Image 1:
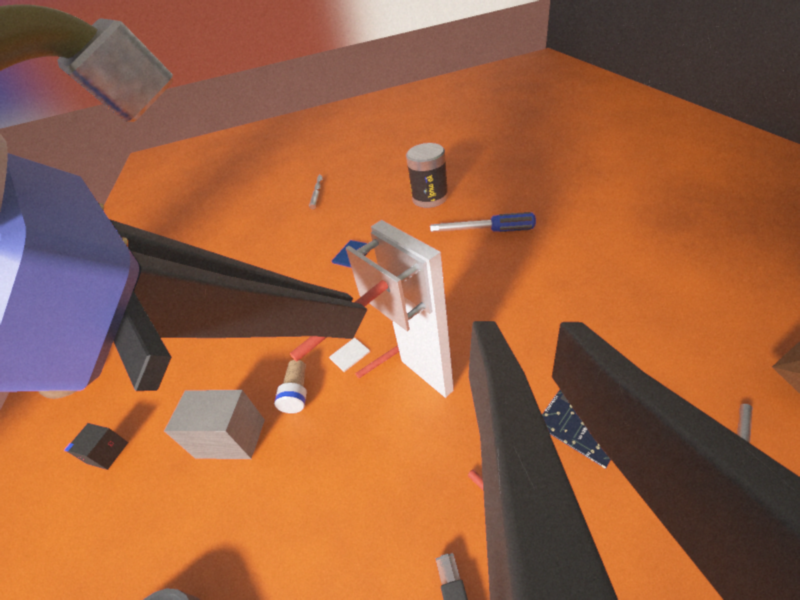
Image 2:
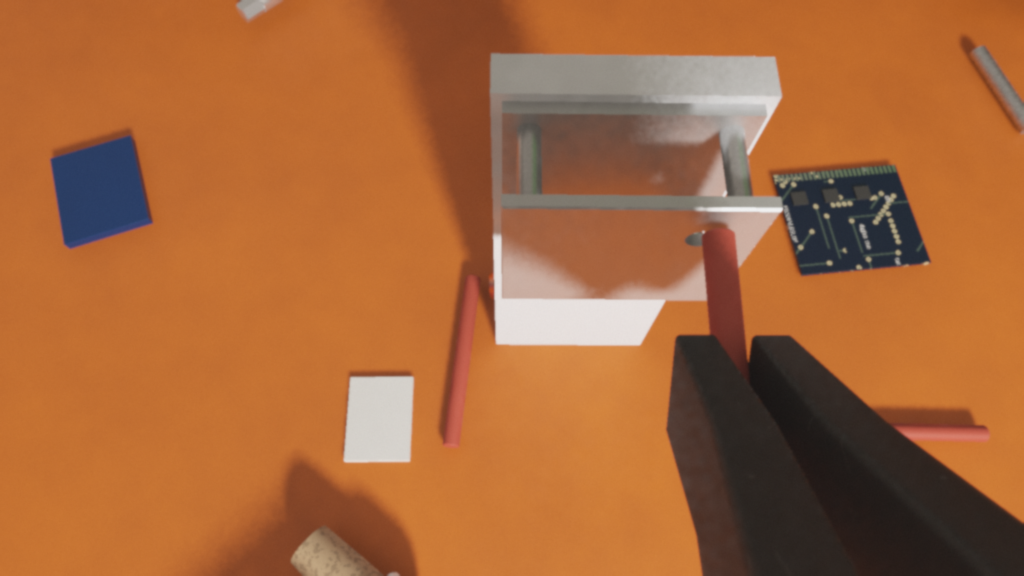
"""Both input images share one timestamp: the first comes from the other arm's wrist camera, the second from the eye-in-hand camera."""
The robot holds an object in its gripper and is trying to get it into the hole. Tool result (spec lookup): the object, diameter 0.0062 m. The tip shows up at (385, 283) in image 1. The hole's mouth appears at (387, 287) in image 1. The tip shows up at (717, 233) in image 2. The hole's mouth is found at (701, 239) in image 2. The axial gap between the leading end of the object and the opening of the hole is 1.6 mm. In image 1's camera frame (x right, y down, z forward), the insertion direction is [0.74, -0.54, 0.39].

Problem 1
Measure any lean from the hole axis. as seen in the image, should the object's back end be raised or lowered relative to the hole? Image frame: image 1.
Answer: it should be raised.
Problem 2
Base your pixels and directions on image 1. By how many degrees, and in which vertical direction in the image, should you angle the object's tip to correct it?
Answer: 4° down
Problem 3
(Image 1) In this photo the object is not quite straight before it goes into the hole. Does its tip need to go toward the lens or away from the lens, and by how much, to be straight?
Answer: Away from the lens, 4°
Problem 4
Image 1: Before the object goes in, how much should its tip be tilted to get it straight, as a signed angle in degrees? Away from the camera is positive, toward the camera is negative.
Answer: +4°
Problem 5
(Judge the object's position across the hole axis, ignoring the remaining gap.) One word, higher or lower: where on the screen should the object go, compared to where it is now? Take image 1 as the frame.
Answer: lower
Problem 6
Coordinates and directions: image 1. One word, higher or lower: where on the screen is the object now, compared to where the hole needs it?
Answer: higher
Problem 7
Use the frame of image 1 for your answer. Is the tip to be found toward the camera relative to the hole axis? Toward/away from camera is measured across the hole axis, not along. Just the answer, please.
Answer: yes
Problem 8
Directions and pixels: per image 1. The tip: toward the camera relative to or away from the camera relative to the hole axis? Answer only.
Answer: toward
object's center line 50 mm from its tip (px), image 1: (320, 335)
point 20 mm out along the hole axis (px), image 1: (362, 305)
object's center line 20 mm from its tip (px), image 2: (727, 334)
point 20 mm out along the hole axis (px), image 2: (711, 333)
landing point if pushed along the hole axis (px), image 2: (717, 225)
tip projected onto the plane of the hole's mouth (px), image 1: (387, 282)
